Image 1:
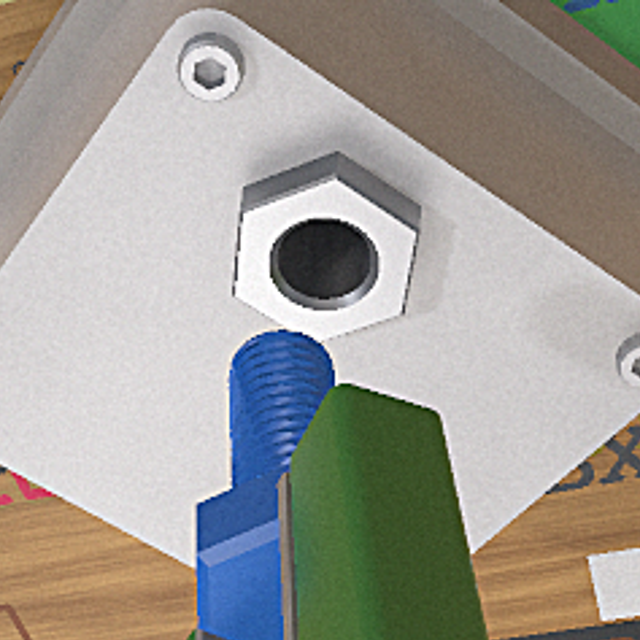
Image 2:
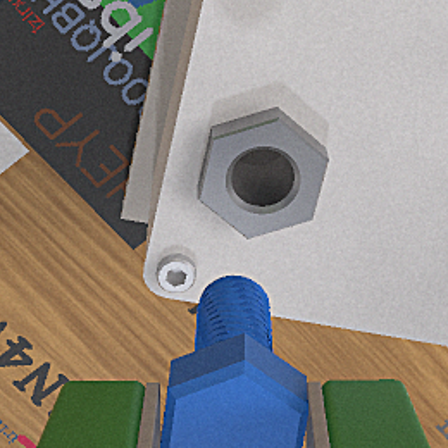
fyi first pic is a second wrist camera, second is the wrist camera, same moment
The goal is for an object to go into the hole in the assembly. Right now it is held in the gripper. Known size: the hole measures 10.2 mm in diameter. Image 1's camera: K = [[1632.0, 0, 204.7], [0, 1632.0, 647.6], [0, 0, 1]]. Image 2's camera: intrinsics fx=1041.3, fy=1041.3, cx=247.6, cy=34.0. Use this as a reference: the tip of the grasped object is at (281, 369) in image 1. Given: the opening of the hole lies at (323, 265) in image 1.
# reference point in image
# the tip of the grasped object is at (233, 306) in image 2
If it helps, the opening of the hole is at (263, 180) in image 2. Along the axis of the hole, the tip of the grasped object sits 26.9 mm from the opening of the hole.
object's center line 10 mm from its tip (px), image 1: (284, 440)
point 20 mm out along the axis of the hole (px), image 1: (313, 383)
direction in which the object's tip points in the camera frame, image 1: [0.00, -0.75, 0.66]
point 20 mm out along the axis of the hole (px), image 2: (271, 245)
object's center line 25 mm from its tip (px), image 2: (233, 414)
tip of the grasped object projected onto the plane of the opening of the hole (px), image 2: (228, 211)
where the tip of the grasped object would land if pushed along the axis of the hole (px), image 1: (298, 207)

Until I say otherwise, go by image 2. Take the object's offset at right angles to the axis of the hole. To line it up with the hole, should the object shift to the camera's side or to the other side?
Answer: the camera's side

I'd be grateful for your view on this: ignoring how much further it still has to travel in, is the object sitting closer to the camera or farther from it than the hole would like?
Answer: farther

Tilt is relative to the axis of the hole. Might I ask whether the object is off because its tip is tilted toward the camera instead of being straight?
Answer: No

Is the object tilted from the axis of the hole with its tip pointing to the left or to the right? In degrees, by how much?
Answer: right, 1.2°

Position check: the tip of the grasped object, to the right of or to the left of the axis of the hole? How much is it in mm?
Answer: left, 5.9 mm

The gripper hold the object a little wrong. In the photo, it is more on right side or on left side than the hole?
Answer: Left side

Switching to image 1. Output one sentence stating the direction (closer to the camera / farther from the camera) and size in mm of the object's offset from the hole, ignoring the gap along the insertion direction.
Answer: The object is 6.9 mm closer to the camera.
